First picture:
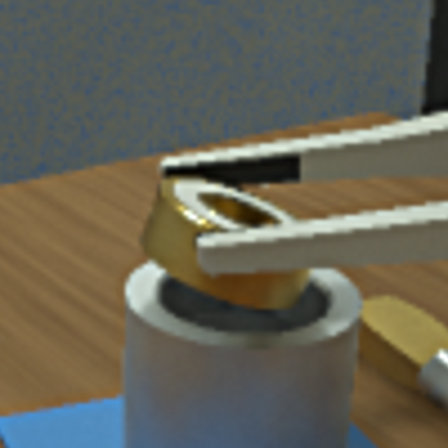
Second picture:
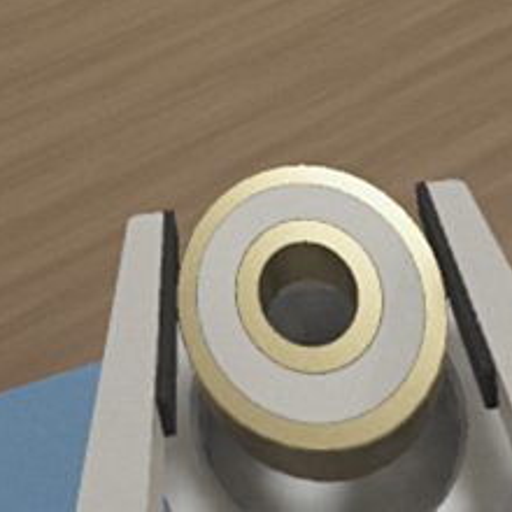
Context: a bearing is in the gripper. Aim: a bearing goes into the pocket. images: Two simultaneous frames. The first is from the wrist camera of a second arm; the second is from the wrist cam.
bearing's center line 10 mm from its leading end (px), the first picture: [236, 227]
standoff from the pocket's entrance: 6.5 mm
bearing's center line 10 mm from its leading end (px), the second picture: [309, 302]
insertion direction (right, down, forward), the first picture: [-0.07, 0.94, 0.34]
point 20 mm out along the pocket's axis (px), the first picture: [249, 209]
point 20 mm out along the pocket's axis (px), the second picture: [308, 298]
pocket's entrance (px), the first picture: [244, 293]
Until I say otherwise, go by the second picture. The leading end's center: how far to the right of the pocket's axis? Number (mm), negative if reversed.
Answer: 0.0
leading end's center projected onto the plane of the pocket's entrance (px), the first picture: [218, 294]
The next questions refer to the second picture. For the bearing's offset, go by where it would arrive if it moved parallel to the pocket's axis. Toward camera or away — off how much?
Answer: 5.8 mm away from the camera.
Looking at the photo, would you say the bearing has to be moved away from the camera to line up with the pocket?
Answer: No
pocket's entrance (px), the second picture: [323, 396]
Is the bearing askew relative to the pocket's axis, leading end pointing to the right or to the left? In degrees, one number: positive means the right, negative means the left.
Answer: -1
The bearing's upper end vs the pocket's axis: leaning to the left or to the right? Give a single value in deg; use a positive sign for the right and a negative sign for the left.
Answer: +1
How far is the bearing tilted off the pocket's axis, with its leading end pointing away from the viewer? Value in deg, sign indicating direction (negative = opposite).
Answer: +18
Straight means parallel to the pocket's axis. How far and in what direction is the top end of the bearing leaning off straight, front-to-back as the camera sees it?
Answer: 18° toward the camera
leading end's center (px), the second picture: [312, 329]
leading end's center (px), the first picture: [220, 268]
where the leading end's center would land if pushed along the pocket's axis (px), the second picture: [317, 359]
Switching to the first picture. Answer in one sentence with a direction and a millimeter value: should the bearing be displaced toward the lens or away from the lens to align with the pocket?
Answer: It should be displaced 1.4 mm away from the lens.
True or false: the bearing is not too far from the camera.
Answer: True
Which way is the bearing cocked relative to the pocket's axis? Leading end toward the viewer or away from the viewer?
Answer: toward
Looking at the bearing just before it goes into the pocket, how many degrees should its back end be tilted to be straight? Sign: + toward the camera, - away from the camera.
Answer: +5°
